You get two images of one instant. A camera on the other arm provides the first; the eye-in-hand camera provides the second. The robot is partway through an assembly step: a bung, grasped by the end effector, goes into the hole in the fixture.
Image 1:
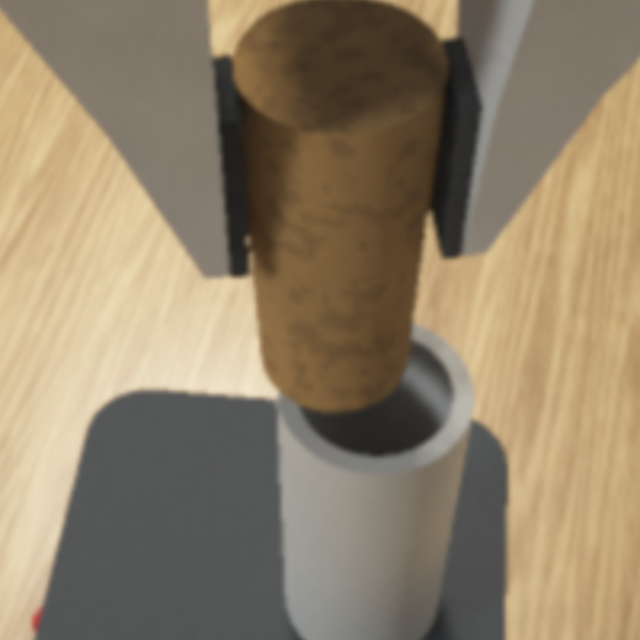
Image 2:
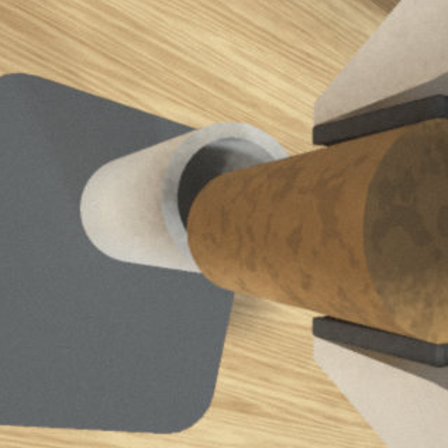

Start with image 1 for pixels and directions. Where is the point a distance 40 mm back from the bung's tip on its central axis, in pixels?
(339, 107)
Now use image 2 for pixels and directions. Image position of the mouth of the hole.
(236, 199)
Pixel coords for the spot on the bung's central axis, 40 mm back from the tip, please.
(413, 231)
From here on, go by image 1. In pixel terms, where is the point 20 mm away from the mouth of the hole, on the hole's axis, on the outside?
(382, 292)
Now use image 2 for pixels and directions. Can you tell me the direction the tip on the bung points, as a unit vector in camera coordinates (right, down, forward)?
[-0.52, 0.00, 0.86]
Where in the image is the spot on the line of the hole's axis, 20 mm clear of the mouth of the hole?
(297, 193)
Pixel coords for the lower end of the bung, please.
(244, 231)
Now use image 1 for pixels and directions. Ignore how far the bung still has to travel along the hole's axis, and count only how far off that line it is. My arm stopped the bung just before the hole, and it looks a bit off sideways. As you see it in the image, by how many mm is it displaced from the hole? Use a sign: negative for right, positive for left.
+5.6 mm
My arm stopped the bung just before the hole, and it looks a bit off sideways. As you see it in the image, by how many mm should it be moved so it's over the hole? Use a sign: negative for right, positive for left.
-5.6 mm
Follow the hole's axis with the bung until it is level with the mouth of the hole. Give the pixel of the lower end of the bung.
(333, 384)
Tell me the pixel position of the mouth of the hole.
(375, 391)
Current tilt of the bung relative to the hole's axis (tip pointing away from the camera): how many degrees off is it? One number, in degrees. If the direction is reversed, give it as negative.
-0.6
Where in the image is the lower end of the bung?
(334, 351)
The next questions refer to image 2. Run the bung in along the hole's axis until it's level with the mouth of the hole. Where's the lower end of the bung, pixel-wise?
(226, 231)
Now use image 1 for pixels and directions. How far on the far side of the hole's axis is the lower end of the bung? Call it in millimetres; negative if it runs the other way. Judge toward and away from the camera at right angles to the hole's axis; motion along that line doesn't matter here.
0.9
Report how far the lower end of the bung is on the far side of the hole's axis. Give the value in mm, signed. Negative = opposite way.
0.9
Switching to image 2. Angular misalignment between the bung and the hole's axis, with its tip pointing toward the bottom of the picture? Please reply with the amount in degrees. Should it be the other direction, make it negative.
0.0
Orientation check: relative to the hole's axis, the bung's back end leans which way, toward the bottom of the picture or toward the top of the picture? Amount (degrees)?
0.0°
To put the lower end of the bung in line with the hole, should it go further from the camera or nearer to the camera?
Further
